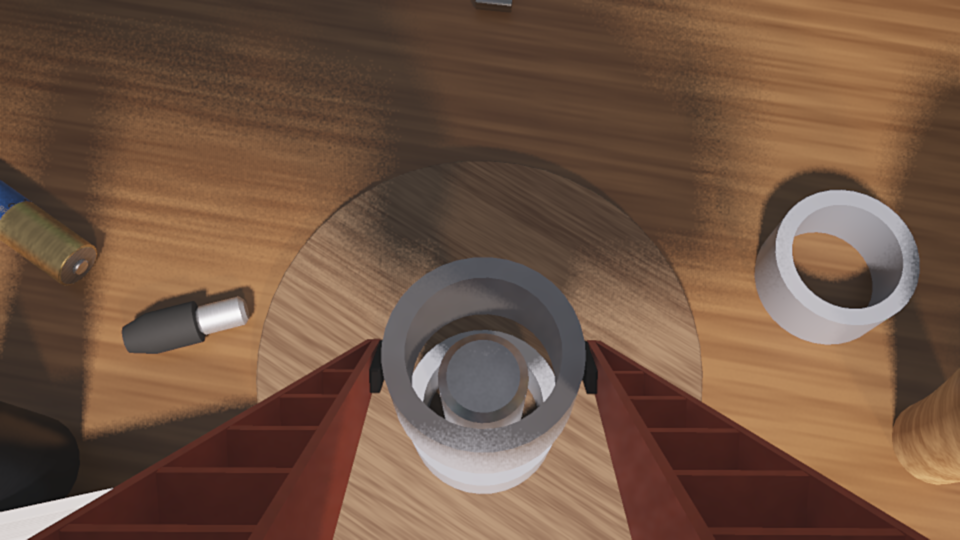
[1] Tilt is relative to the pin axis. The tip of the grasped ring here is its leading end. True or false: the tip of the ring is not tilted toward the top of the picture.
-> True

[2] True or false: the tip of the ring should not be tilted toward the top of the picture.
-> False

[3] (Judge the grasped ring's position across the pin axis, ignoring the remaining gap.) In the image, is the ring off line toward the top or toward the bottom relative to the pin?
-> Toward the bottom
